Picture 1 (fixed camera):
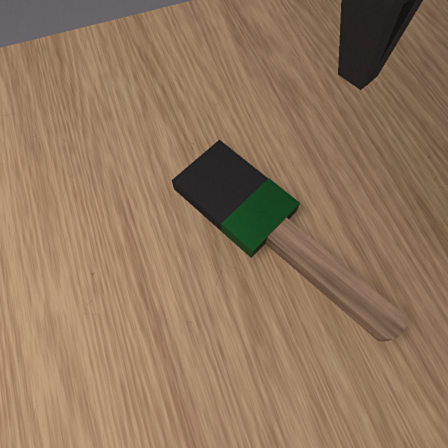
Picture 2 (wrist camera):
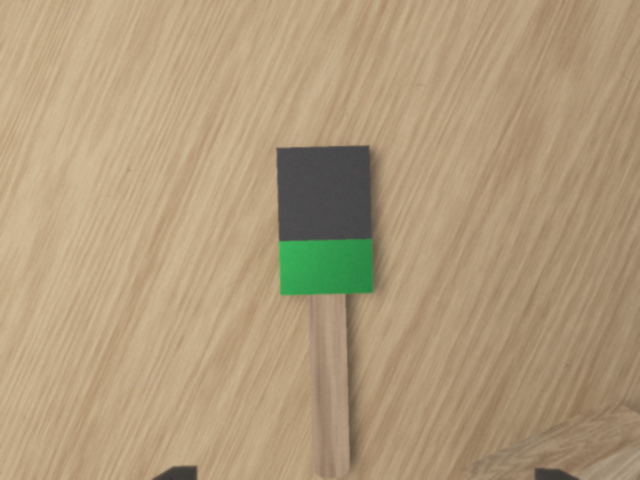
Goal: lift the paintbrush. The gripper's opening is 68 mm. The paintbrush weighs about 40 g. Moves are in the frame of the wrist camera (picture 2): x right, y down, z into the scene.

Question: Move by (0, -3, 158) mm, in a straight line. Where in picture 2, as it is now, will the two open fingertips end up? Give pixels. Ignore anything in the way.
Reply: (269, 331) and (407, 332)

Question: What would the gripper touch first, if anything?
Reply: Nothing

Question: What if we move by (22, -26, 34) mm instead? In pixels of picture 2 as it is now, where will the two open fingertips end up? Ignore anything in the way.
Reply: (310, 322) and (568, 325)

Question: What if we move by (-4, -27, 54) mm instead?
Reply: (224, 311) and (450, 313)

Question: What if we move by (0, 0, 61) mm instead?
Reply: (241, 393) and (458, 395)

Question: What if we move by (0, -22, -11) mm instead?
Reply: (183, 386) and (559, 389)

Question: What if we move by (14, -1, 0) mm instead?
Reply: (268, 474) and (605, 476)
